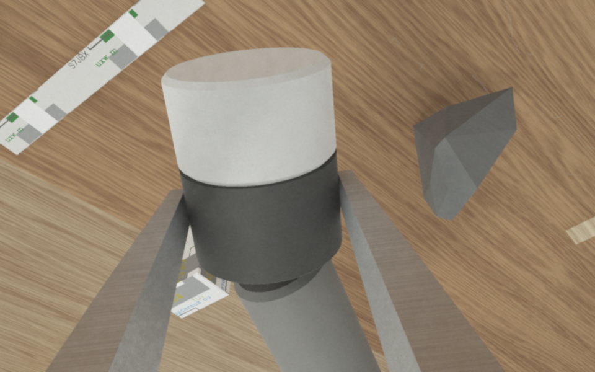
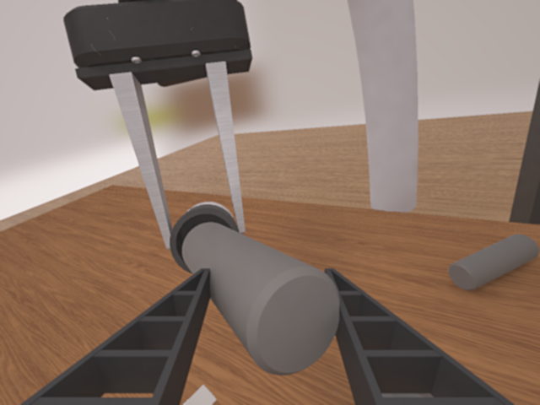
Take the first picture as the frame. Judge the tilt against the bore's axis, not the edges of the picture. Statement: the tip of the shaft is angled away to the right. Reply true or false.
false

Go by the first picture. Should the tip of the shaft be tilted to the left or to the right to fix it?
The tip should be tilted to the right.

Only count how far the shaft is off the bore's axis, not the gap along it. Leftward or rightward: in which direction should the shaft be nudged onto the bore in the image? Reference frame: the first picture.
Leftward

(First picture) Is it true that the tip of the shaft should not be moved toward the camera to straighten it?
Yes

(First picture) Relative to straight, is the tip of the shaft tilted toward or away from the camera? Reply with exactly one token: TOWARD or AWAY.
TOWARD

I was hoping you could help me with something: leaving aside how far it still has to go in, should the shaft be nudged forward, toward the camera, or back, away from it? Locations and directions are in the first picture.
forward
